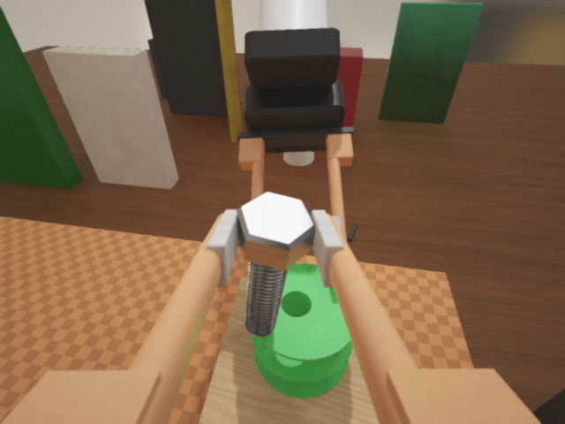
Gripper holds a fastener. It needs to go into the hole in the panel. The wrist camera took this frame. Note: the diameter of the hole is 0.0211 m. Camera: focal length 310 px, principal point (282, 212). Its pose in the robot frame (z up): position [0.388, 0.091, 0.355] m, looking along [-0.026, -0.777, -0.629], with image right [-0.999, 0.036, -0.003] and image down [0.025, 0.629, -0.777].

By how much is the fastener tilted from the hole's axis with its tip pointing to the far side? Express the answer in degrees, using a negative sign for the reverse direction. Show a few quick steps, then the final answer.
If it were straight, the fastener would be seen about 32° from end-on
It's seen about 27° from end-on
Its rear end leans 32 - 27 = 5° to the near side, so its tip points to the far side
Answer: 5
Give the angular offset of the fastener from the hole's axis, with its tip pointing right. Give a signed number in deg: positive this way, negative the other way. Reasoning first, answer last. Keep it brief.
Tip at (260, 322)
50 mm back along its center line: (267, 276)
If it were straight, that would be at (255, 270)
The difference has a component of 12.1 px right
At about 1.91 px/mm, that's 12.1 / 1.91 = 6.3 mm
Its rear end leans asin(6.3 / 50) = 7° that way, so its tip points left
Answer: -7
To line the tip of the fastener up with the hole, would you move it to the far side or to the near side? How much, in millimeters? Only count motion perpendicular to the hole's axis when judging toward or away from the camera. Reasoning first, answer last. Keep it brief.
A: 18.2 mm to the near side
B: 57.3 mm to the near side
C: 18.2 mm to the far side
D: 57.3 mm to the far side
Tip at (260, 322), hole at (296, 303)
Gap along the axis ≈ 7.2 mm
Pushed straight in, it lands at (260, 329)
Its miss has a component of 24.4 px to the near side
Scale that way ≈ 1.34 px/mm
Offset = 24.4 / 1.34 = 18.2 mm
Answer: C
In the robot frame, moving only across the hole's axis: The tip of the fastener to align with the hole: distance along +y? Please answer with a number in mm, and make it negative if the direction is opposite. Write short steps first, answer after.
Move right ≈ 24.0 mm, along [-1.00, 0.01, 0.00]
Move to the far side ≈ 18.3 mm, along [-0.01, -1.00, 0.00]
y: 24.0 × 0.01 + 18.3 × -1.0 = -18.1 mm
Answer: -18.1
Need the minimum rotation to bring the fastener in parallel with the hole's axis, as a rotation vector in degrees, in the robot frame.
[4, 7, 0]
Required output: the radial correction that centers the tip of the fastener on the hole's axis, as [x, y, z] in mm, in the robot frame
[-24.2, -18.0, 0.0]
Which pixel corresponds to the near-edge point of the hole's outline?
(297, 317)
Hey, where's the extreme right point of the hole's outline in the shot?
(311, 303)
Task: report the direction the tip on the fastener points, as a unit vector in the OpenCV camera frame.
[-0.13, 0.73, 0.68]
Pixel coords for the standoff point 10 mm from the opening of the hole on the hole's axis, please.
(296, 294)
